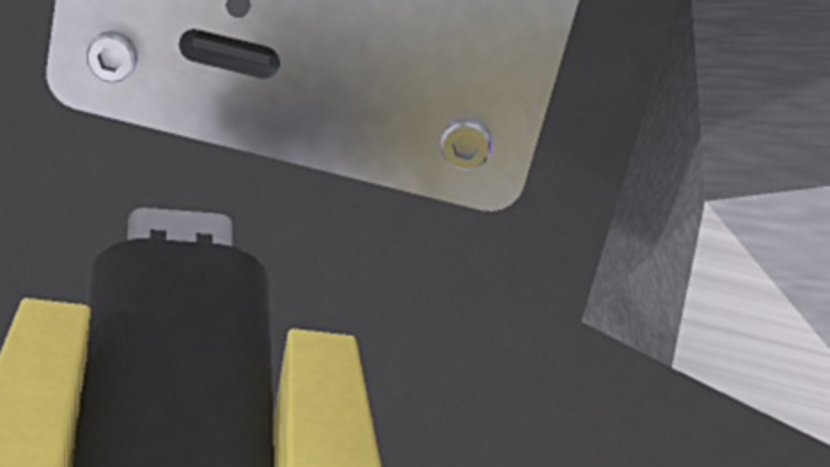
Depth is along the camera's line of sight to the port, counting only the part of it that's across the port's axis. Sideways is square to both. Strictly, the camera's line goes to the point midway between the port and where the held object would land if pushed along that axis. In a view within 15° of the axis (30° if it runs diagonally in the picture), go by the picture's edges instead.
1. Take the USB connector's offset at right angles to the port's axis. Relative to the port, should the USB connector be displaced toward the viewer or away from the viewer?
Toward the viewer
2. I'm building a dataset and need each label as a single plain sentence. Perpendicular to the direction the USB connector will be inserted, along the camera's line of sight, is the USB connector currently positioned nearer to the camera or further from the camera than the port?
It is positioned further from the camera.
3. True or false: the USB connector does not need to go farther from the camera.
True
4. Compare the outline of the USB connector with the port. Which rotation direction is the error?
Counterclockwise
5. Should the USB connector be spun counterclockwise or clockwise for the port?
Clockwise
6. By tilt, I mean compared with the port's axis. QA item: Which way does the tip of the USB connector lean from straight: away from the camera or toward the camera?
The tip leans 9.4° toward the camera.
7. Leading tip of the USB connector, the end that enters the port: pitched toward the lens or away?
Toward the lens
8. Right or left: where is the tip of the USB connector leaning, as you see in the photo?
left
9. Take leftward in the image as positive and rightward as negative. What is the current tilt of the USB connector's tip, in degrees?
17.9°
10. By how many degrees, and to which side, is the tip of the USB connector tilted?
17.9° to the left
